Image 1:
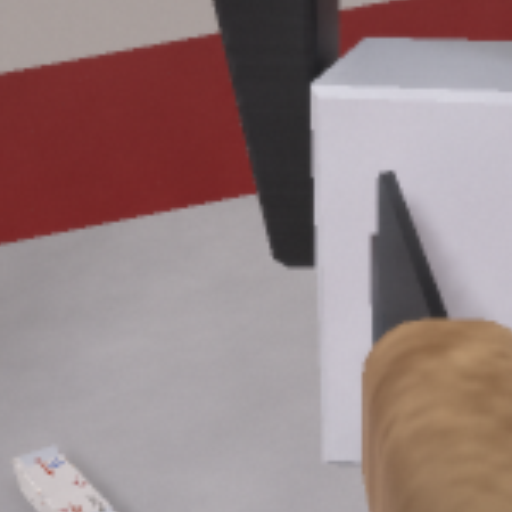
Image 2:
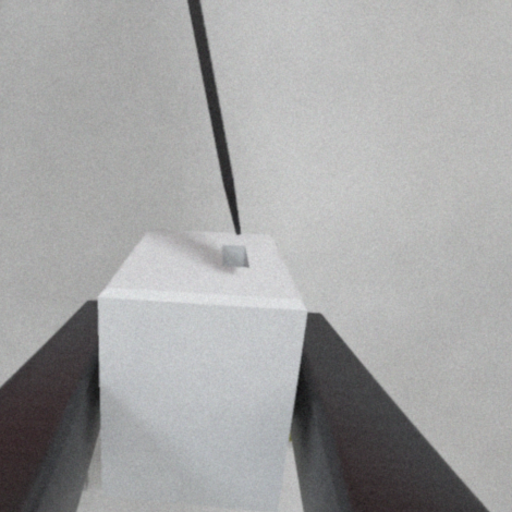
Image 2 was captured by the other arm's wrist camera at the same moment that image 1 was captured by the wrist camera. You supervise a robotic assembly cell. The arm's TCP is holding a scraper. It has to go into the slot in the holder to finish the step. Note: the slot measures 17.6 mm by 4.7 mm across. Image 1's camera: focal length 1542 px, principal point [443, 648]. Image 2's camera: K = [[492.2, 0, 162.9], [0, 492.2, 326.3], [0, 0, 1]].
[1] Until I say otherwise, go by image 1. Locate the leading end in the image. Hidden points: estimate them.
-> [380, 215]
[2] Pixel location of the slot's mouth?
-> [389, 303]
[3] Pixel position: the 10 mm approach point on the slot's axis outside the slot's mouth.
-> [375, 328]
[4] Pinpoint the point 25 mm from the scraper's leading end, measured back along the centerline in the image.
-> [402, 283]
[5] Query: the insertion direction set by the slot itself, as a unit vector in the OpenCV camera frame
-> [0.14, -0.50, 0.85]
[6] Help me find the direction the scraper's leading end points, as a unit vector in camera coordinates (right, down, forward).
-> [-0.13, -0.52, 0.84]
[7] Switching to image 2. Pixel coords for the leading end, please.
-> [238, 230]
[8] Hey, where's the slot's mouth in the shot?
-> [234, 255]
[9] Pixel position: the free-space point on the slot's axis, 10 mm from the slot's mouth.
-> [239, 201]
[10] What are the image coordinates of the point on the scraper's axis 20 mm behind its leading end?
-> [213, 97]
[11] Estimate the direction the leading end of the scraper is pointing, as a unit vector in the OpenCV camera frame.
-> [0.24, 0.92, 0.31]
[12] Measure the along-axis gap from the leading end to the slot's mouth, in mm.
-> 7.1
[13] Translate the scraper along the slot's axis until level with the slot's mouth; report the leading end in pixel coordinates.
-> [234, 273]
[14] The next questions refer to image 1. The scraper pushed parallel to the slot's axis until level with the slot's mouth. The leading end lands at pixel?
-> [390, 200]
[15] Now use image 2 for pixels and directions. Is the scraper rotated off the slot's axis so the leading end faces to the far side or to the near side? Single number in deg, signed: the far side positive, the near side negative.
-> -1
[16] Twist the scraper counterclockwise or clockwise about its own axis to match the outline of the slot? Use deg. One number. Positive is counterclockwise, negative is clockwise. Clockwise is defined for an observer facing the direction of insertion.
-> +1
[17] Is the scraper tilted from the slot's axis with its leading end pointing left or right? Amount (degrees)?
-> 16° right
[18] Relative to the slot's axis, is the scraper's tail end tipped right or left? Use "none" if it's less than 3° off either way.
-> left
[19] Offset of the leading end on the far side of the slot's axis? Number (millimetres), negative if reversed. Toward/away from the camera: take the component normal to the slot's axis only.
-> -13.0
